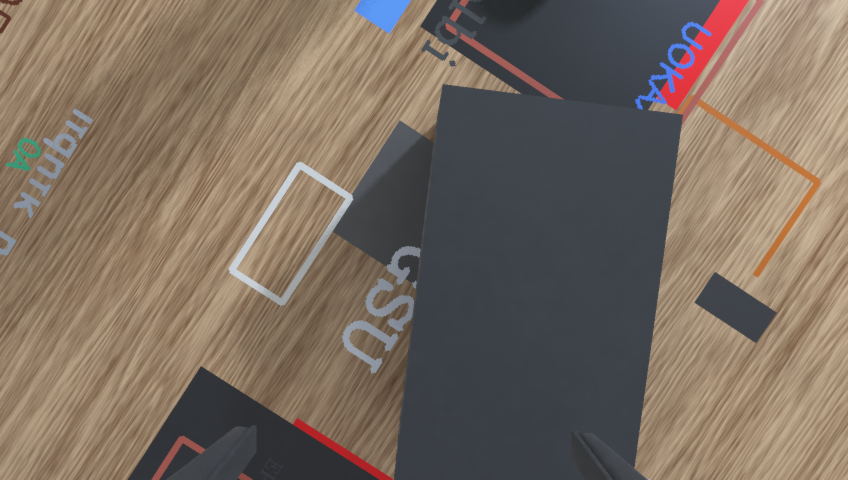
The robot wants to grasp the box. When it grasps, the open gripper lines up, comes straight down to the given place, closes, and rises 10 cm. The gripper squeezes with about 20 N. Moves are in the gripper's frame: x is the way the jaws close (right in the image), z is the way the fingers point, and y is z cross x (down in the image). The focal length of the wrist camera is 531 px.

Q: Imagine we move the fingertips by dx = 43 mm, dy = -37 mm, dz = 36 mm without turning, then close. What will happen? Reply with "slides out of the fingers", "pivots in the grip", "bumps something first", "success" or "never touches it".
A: success

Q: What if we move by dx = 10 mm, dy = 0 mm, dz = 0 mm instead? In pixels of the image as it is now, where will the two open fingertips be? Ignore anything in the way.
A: (290, 439) and (604, 444)

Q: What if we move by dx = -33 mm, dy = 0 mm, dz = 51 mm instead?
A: (211, 385) and (450, 389)

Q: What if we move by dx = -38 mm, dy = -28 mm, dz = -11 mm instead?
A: (108, 354) and (450, 361)

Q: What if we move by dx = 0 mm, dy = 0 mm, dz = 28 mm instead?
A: (281, 406) and (548, 411)
